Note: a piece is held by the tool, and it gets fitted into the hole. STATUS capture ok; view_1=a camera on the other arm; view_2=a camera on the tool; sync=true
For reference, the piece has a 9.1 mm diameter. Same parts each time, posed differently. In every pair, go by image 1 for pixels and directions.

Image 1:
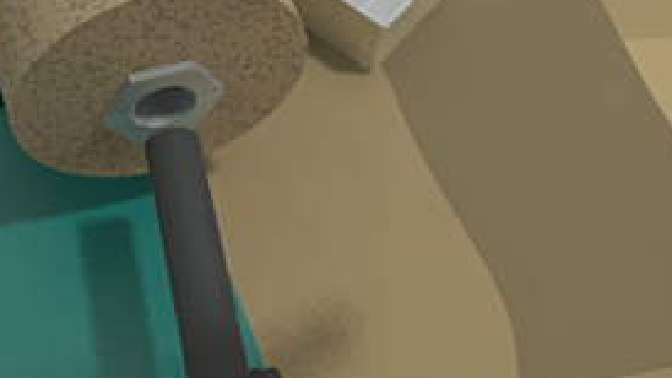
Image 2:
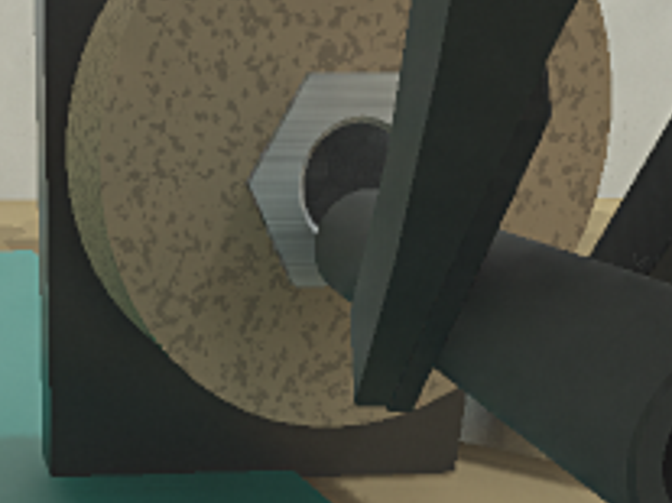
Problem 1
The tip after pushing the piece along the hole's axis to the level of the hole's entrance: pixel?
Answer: (165, 123)
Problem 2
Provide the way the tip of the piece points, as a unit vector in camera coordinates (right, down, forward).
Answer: [-0.21, -0.86, 0.46]

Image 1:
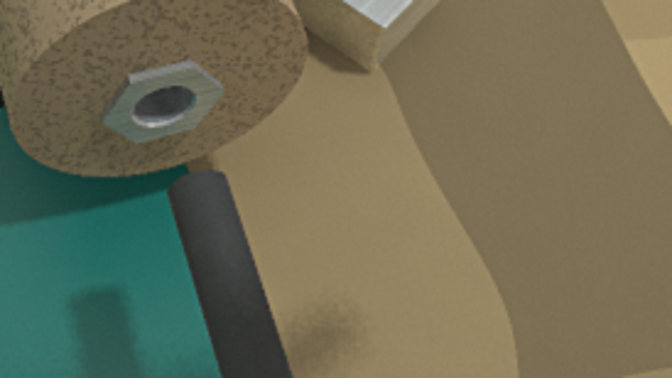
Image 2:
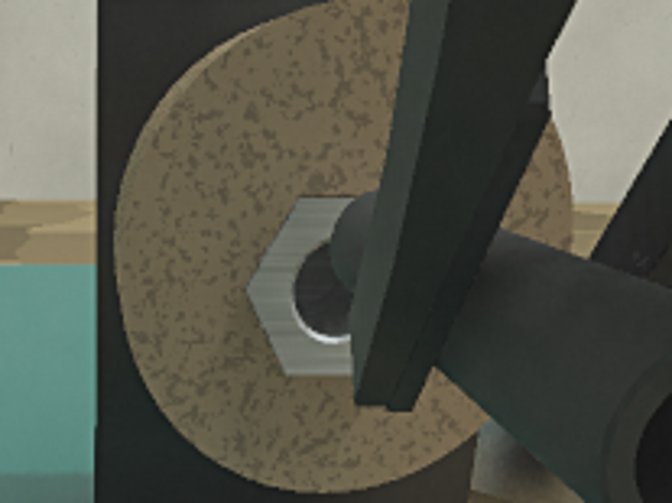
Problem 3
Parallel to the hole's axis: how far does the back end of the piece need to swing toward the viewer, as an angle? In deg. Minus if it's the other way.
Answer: -0.2
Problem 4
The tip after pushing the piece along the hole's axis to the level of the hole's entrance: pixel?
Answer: (161, 85)
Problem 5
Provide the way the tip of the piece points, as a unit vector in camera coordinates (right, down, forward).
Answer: [-0.29, -0.84, 0.46]

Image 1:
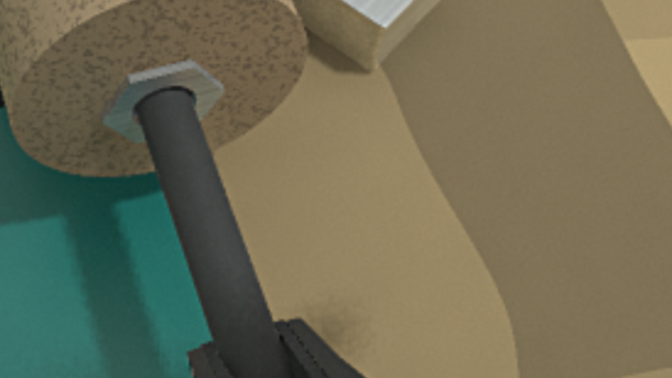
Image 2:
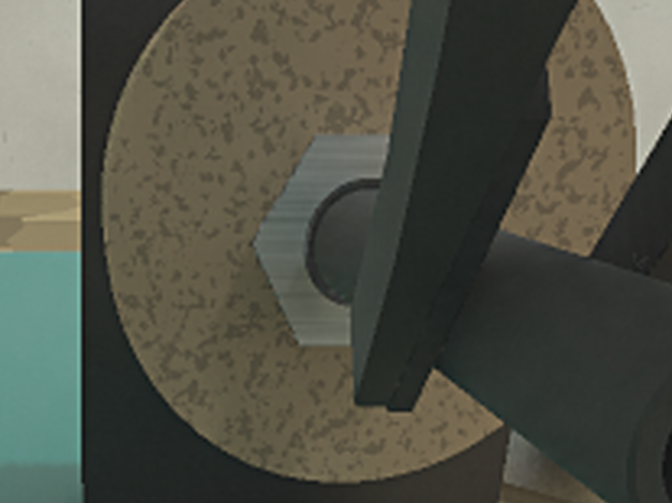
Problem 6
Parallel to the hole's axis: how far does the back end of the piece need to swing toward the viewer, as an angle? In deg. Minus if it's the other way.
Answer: 0.0
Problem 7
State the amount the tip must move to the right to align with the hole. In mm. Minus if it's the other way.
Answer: 0
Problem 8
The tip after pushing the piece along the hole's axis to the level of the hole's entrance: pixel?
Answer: (164, 107)
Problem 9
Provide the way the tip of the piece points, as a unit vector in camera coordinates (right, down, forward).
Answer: [-0.32, -0.83, 0.45]

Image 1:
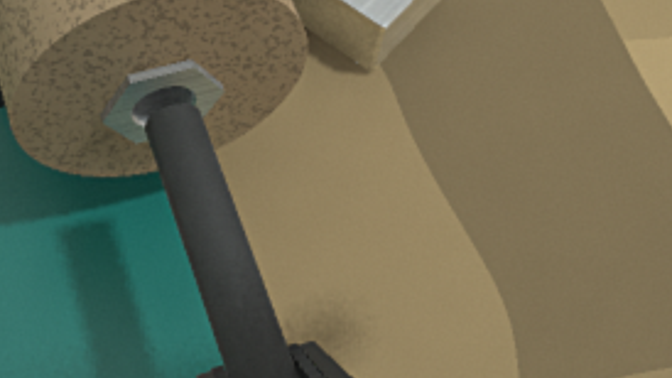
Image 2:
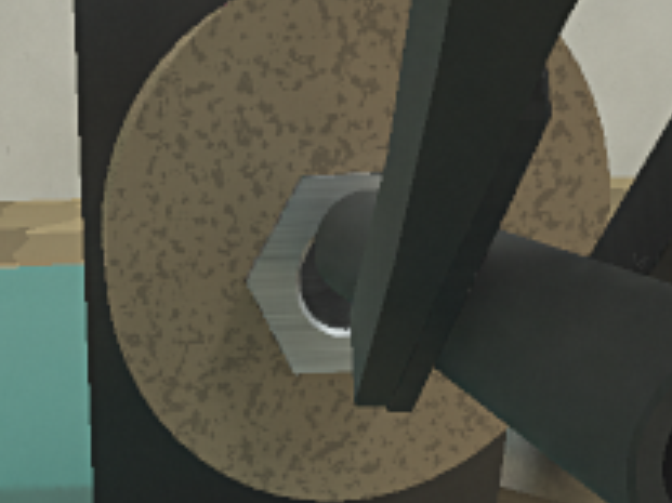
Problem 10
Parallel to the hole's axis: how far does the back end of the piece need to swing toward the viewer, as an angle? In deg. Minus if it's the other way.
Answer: 0.0
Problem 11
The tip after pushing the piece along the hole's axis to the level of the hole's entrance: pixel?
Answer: (163, 95)
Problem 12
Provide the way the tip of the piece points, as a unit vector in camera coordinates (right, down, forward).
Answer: [-0.32, -0.83, 0.45]
